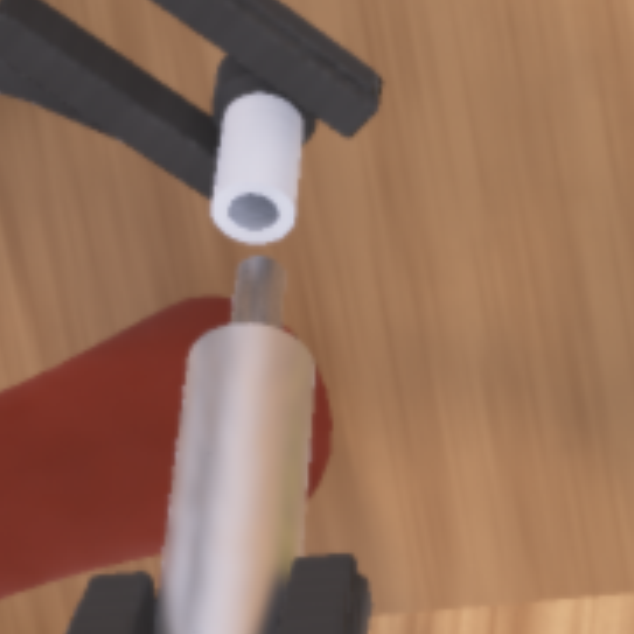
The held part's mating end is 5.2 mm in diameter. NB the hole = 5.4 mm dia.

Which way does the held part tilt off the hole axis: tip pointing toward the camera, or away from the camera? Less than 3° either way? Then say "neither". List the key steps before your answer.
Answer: If it were straight, the held part would be seen about 44° from end-on
It's seen about 44° from end-on
Its back end leans 44 - 44 = 0°
=> neither
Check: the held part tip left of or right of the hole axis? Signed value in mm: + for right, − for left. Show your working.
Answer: Tip at [261, 273], hole at [253, 212]
Gap along the axis ≈ 8.0 mm
Pushed straight in, it lands at [266, 222]
Its miss has a component of 14.3 px right
Scale that way ≈ 9.45 px/mm
Offset = 14.3 / 9.45 = 1.5 mm
=> 1.5
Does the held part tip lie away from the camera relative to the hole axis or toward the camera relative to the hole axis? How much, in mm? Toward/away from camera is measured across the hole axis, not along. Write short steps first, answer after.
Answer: Tip at [261, 273], hole at [253, 212]
Gap along the axis ≈ 8.0 mm
Pushed straight in, it lands at [266, 222]
Its miss has a component of 7.4 px away from the camera
Scale that way ≈ 6.89 px/mm
Offset = 7.4 / 6.89 = 1.1 mm
=> away, 1.1 mm
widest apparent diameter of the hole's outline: 51 px
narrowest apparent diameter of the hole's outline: 37 px
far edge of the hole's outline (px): [251, 231]
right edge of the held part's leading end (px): [285, 276]
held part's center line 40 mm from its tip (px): [231, 574]
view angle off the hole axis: 42°
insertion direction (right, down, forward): [-0.04, -0.75, 0.66]
